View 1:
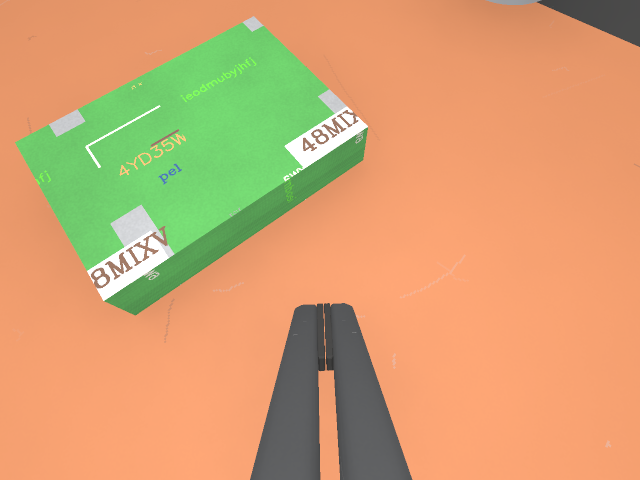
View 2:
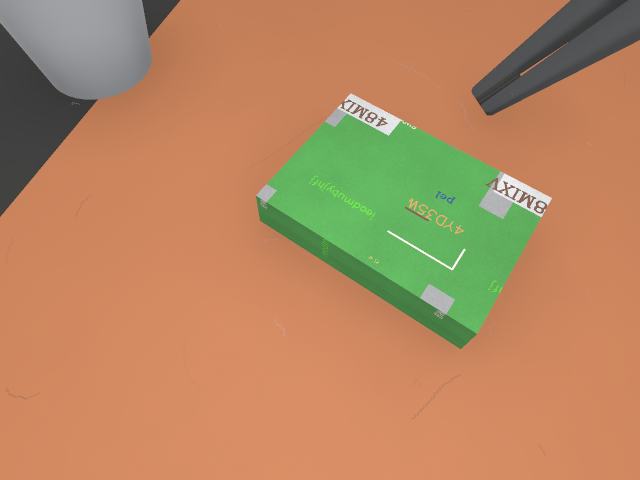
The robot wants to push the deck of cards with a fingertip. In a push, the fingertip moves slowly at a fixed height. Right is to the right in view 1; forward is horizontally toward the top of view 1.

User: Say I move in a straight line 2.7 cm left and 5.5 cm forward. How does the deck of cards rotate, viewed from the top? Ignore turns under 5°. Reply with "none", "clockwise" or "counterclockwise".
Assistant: counterclockwise

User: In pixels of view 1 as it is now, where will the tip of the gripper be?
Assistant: (245, 152)

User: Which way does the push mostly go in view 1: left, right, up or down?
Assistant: up

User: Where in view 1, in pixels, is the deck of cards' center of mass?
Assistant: (200, 151)
